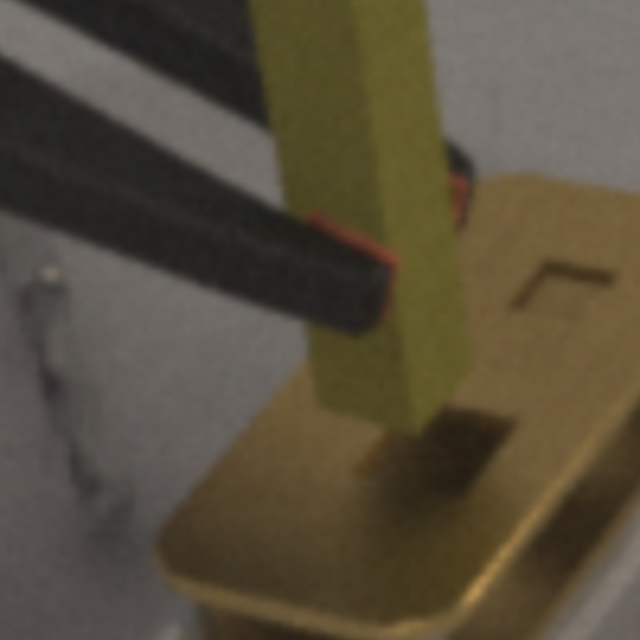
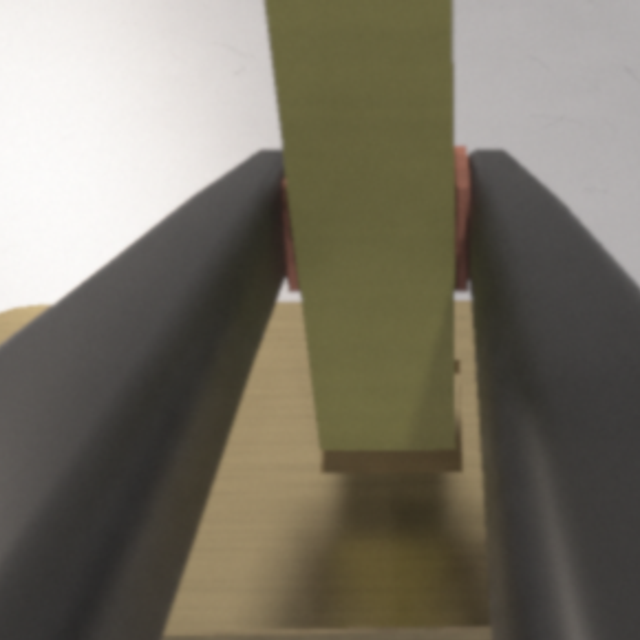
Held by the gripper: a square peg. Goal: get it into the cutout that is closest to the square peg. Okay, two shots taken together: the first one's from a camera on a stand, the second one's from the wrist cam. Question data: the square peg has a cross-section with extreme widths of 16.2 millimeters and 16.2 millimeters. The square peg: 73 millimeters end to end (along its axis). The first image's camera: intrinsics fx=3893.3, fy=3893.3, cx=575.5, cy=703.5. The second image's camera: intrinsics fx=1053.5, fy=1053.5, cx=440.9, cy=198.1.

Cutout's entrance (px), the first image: (436, 447)
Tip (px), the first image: (395, 388)
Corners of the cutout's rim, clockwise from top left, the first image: (412, 397), (523, 420), (460, 499), (348, 474)
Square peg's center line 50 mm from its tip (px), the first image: (352, 93)
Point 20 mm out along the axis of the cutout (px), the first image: (410, 335)
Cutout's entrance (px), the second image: (393, 413)
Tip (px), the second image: (390, 398)
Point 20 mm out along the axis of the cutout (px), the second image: (388, 314)
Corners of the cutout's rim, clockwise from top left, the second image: (329, 361), (459, 359), (463, 472), (319, 473)
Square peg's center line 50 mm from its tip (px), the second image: (369, 49)
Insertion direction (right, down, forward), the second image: [0.00, 0.74, 0.67]
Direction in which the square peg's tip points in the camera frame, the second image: [0.01, 0.79, 0.61]
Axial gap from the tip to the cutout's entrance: 9.6 mm
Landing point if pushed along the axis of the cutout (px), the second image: (392, 443)
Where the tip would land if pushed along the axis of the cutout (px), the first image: (407, 441)

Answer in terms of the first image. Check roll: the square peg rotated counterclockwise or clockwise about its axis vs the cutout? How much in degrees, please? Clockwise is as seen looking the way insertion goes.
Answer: Clockwise, 0.7°

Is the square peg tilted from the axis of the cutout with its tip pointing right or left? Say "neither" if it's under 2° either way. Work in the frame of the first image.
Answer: Left

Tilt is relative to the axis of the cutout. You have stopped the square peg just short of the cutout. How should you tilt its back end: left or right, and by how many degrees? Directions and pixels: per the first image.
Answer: Left, 3.6°

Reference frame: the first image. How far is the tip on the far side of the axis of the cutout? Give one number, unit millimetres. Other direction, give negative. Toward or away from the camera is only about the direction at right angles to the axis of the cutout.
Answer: 2.9

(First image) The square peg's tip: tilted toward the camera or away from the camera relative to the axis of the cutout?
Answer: Away

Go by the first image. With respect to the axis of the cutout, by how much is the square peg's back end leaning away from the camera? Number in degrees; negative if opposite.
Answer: -2.2
